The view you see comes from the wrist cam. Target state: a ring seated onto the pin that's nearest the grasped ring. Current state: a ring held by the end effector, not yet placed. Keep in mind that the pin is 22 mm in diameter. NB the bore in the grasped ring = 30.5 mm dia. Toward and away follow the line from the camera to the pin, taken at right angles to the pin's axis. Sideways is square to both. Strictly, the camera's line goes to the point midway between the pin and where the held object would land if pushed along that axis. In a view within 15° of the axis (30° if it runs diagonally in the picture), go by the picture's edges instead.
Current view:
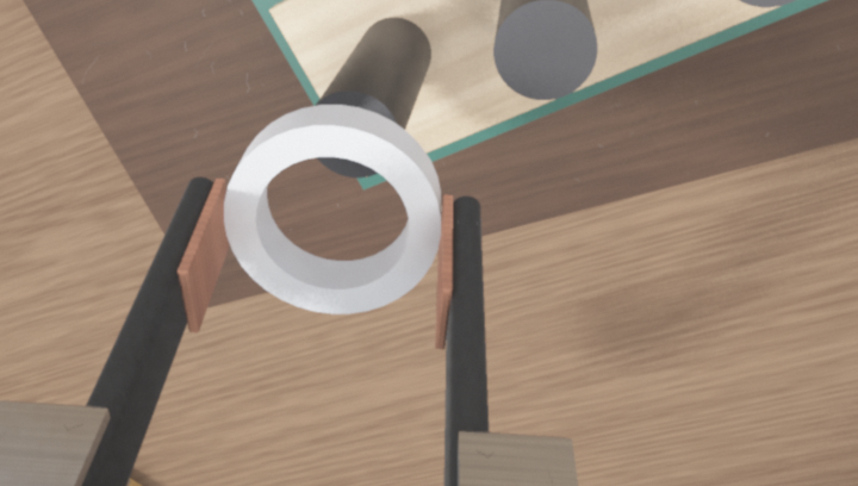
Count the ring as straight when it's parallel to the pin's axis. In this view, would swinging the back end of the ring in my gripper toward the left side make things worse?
No
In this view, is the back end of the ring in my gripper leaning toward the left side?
No
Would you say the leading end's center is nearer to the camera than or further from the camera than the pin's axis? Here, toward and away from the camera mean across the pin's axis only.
Further
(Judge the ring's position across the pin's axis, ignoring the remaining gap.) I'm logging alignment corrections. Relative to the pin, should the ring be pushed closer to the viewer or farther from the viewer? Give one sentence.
It should be pushed closer to the viewer.
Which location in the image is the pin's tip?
(352, 135)
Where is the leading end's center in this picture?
(339, 200)
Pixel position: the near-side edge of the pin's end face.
(371, 96)
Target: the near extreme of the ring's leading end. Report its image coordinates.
(381, 115)
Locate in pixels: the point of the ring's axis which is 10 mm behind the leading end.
(333, 224)
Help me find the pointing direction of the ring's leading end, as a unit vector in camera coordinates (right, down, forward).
[0.02, -0.49, 0.87]
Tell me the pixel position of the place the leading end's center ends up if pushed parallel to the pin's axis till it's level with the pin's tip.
(360, 155)
